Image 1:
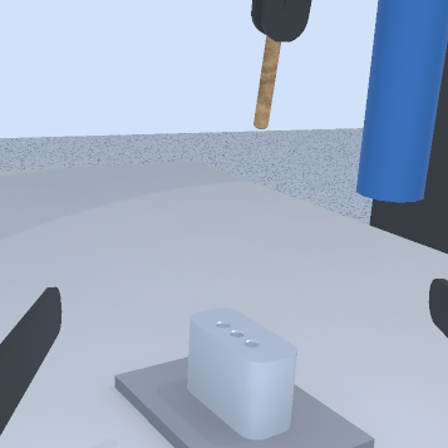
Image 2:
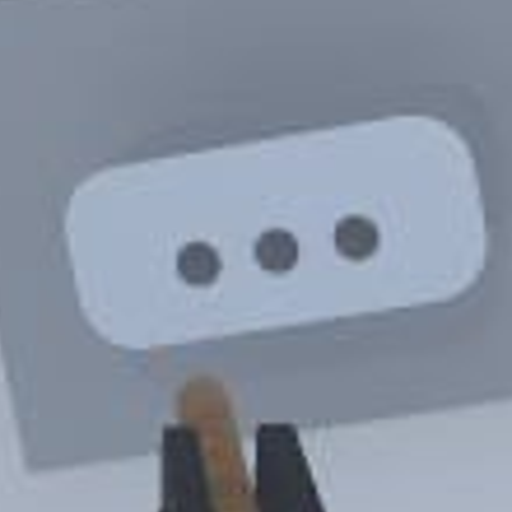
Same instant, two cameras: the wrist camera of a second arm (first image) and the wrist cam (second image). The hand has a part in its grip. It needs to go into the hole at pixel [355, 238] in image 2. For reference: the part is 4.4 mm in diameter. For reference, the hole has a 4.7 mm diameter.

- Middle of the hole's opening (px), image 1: (251, 343)
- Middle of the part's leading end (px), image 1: (260, 127)
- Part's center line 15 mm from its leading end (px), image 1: (267, 77)
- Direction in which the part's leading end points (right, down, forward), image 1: [-0.13, 0.85, 0.51]
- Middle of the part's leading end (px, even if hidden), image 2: (202, 402)
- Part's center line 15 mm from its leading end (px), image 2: (213, 456)
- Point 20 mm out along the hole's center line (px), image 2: (330, 276)
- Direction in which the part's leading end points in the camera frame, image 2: [-0.05, -0.24, 0.97]
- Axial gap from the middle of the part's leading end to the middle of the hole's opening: 69 mm
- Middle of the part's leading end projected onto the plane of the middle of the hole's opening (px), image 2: (318, 241)
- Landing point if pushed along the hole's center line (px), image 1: (245, 339)
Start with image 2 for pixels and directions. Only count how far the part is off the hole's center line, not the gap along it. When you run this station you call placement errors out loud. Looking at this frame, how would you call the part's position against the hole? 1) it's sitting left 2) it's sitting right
1
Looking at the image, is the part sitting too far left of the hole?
Yes
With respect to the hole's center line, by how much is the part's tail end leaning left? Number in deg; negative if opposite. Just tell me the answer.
-13
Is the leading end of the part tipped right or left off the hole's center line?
Left
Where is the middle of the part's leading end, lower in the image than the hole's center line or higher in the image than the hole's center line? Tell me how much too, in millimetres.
0 mm
